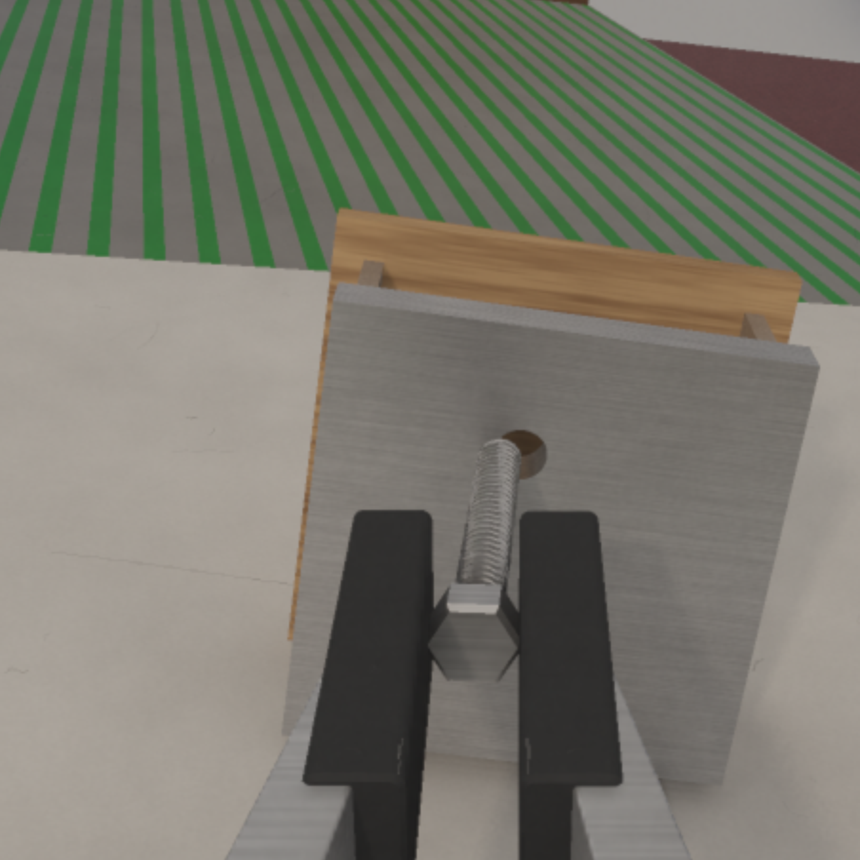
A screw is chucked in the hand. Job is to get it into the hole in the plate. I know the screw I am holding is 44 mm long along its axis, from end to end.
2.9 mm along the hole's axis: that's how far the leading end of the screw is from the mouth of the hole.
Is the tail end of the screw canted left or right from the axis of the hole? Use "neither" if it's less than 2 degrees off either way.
Left

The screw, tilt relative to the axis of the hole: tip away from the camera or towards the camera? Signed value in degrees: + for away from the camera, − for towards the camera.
0

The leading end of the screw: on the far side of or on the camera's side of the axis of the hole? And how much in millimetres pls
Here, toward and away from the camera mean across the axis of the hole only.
Camera's side, 1.1 mm

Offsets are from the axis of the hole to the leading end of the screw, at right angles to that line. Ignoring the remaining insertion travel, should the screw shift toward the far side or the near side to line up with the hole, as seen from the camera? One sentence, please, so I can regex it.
It should shift toward the far side.
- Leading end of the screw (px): (499, 457)
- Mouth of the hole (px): (520, 454)
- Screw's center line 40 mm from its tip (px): (475, 623)
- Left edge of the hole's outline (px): (492, 455)
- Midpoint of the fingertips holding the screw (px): (476, 582)
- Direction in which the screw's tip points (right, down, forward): [0.04, -0.31, 0.95]
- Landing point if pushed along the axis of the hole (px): (499, 447)
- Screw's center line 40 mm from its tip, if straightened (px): (500, 625)
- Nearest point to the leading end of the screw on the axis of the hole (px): (520, 464)
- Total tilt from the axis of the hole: 4 degrees
